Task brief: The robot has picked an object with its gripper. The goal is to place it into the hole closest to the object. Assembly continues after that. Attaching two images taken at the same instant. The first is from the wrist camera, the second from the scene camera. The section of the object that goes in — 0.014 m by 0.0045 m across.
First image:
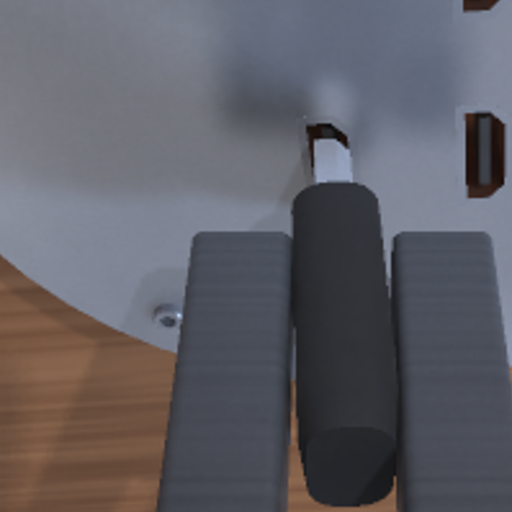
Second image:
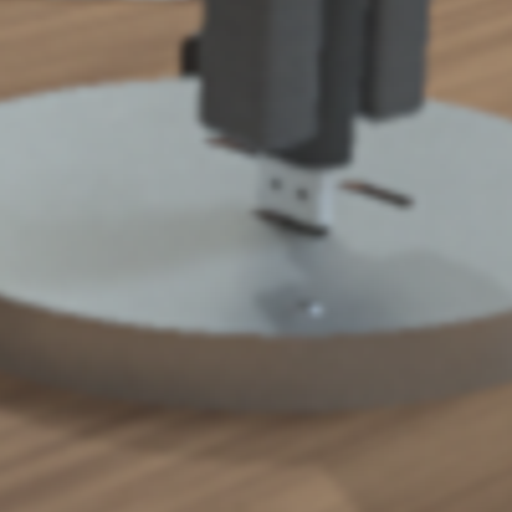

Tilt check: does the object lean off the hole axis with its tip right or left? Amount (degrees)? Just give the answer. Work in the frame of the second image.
left, 1 degree

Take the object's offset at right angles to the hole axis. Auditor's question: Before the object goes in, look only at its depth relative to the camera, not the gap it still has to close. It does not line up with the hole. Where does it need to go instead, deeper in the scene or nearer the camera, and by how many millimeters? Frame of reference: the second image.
Deeper in the scene, 0.6 mm

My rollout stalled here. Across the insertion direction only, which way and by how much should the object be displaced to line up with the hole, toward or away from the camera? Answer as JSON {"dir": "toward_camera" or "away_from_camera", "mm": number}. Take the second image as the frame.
{"dir": "away_from_camera", "mm": 0.6}

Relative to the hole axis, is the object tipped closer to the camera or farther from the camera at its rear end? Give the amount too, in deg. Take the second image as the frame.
farther, 3 degrees

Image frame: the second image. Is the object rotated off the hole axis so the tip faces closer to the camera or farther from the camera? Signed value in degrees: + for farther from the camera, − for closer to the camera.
-3

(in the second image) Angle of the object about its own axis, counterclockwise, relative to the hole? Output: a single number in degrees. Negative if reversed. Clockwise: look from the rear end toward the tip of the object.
-5

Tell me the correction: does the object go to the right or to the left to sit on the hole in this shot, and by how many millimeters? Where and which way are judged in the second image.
To the left, 0.7 millimeters

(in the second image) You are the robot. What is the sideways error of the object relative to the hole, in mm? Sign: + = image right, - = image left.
+0.7 mm

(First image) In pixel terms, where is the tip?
[332, 180]

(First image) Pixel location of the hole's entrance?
[331, 166]

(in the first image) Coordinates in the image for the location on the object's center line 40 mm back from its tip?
[348, 440]

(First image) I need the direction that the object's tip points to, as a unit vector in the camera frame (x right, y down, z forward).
[-0.05, -0.69, 0.72]

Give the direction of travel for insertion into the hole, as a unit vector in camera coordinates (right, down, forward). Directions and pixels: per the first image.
[0.00, -0.71, 0.70]

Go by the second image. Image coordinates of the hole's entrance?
[293, 222]

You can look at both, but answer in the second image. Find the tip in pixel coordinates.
[298, 214]

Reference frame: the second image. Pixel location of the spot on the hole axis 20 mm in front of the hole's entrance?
[299, 96]

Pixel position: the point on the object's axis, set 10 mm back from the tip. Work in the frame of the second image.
[302, 150]

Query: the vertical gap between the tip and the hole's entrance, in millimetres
1.6 mm

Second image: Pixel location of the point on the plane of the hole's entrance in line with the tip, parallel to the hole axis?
[297, 223]

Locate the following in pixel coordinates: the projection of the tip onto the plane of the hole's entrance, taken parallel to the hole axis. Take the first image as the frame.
[332, 172]
